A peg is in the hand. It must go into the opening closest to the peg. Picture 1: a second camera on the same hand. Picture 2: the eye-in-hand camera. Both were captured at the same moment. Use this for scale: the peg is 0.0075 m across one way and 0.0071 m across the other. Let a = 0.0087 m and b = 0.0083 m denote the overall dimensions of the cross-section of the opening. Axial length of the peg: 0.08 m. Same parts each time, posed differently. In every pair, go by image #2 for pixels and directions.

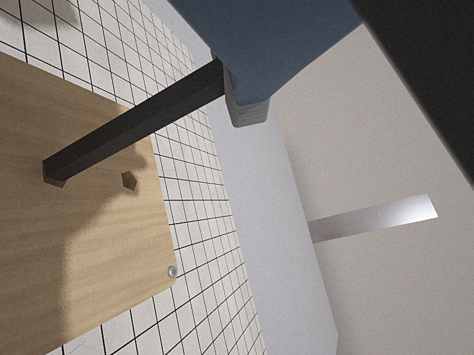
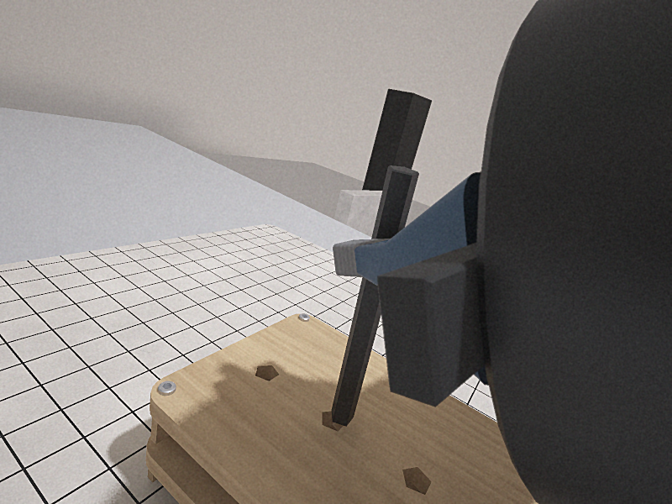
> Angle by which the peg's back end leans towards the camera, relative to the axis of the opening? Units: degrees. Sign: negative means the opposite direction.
5
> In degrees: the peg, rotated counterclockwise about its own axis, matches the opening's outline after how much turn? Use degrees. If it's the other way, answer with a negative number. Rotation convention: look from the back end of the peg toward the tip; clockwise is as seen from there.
-3
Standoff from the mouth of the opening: 3.1 mm

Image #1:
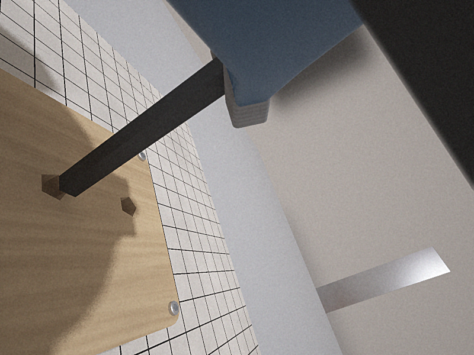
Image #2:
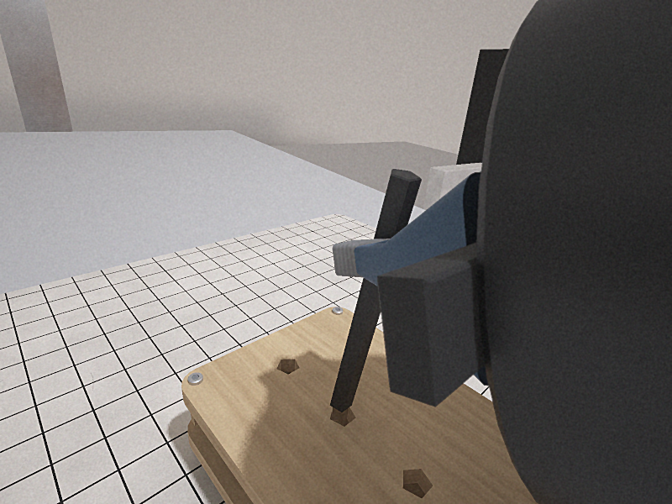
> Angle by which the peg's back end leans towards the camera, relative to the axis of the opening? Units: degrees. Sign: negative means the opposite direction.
5
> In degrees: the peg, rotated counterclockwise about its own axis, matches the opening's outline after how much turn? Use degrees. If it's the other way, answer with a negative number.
0
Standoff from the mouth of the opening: 3.1 mm

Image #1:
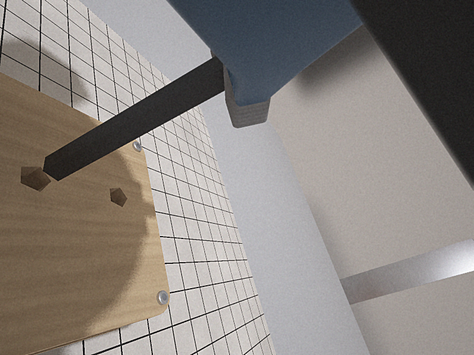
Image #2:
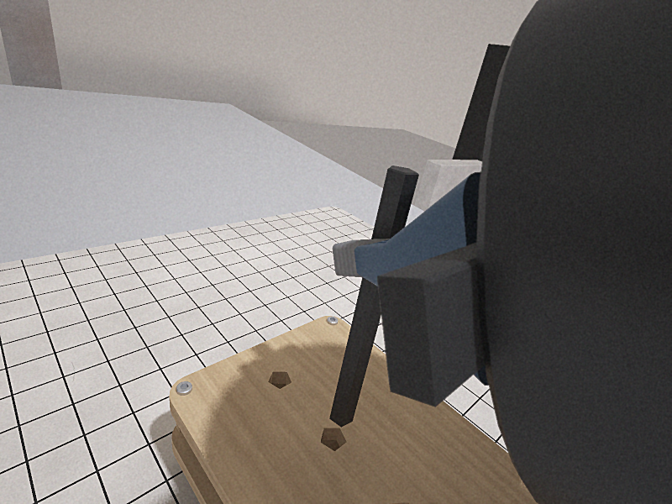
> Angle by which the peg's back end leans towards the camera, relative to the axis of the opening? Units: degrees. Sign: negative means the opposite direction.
-3
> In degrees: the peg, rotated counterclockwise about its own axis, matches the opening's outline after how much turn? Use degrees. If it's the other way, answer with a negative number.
7
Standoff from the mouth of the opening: 8.9 mm

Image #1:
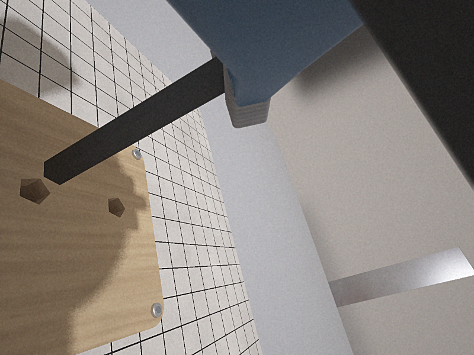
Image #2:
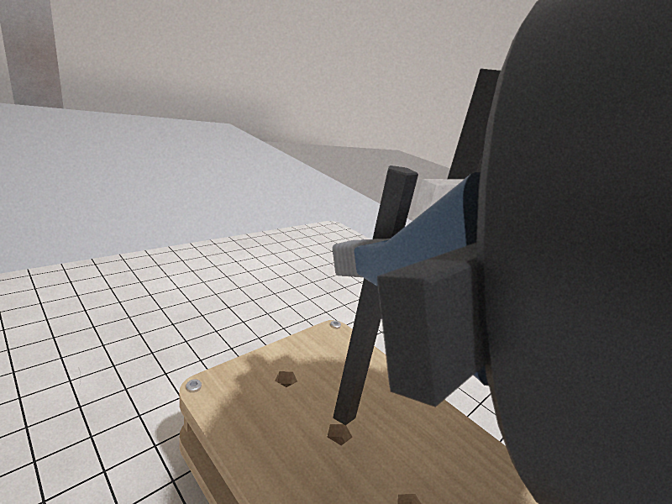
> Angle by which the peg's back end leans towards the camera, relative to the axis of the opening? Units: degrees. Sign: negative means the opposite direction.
1
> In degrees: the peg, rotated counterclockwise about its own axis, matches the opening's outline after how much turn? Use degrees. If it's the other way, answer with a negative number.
0
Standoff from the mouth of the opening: 9.8 mm

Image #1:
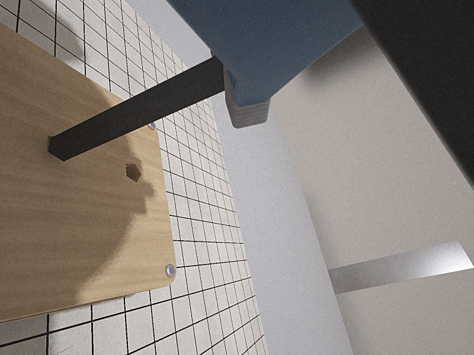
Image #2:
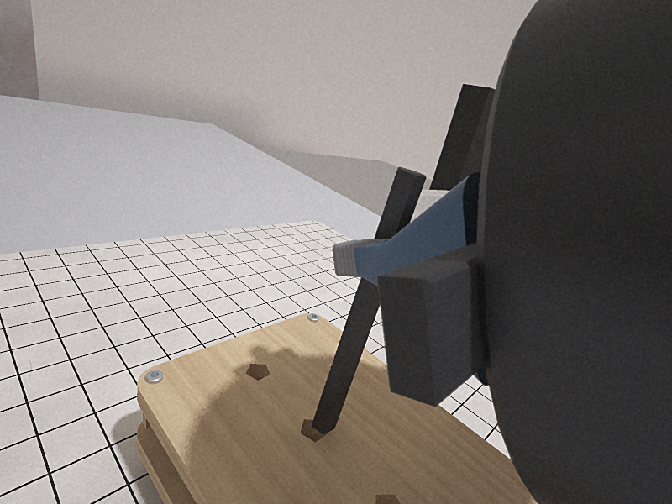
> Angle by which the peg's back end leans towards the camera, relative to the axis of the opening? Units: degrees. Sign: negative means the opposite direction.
-3
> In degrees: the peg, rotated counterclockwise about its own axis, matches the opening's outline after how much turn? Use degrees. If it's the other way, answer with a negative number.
2
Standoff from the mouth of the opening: 1.9 mm

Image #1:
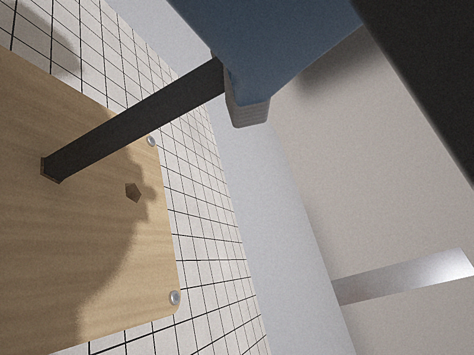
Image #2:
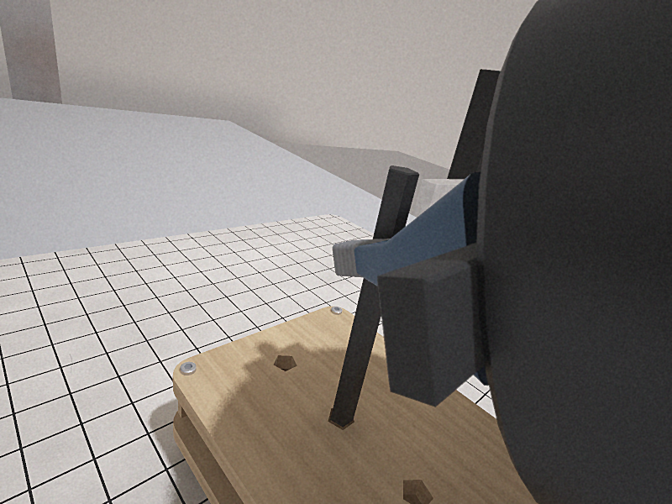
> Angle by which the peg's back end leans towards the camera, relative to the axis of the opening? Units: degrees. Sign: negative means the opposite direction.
0
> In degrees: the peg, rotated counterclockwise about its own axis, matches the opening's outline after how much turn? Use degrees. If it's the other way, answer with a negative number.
0
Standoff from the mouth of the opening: 0.2 mm
